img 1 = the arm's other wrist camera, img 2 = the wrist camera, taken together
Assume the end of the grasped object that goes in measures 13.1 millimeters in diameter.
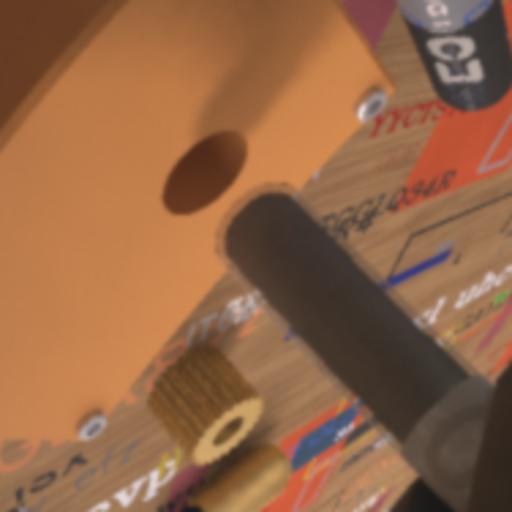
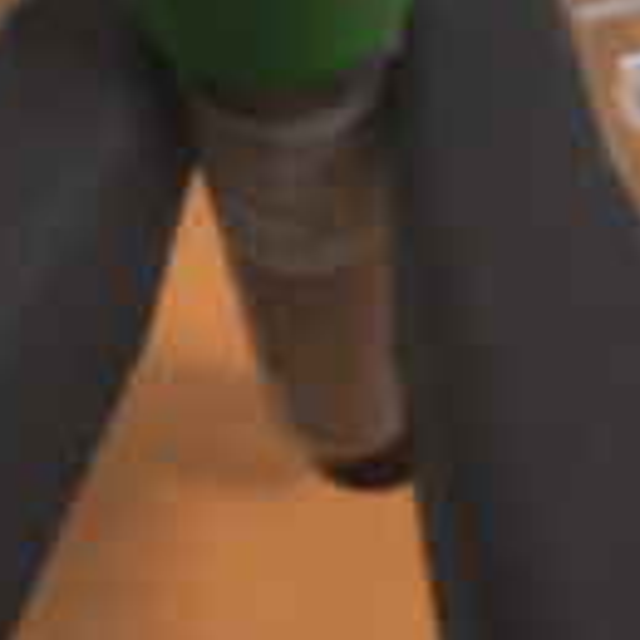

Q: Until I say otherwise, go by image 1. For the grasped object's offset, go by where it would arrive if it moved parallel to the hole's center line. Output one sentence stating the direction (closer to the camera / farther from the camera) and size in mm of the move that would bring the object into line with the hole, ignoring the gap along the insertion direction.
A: Move it 3.9 mm farther from the camera.
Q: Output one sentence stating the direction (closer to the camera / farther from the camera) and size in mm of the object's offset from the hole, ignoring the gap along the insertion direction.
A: The object is 3.9 mm closer to the camera.
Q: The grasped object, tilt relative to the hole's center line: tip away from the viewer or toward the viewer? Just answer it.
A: Away
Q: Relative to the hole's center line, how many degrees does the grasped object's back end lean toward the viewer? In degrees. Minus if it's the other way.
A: 2.9
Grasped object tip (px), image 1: [252, 219]
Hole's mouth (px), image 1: [206, 173]
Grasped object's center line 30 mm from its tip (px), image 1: [407, 381]
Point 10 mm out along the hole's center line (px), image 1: [248, 219]
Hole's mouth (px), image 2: [370, 423]
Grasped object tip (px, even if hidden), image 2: [339, 395]
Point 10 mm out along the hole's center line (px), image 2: [368, 376]
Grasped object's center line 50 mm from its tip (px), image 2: [287, 64]
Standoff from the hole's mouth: 12.5 mm
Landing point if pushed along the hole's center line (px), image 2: [345, 452]
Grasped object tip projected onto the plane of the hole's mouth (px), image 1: [198, 160]
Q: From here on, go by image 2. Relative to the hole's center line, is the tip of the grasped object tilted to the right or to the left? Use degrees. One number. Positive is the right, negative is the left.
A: 1.5
